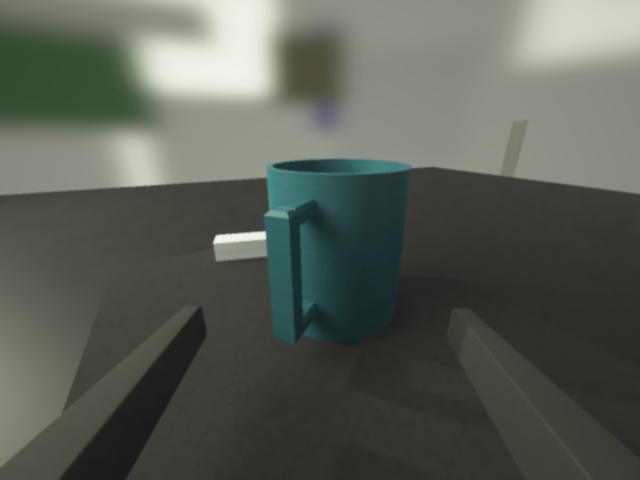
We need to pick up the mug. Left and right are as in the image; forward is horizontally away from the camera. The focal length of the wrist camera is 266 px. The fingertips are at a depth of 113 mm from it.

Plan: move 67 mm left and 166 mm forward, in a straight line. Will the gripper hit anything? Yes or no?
Yes
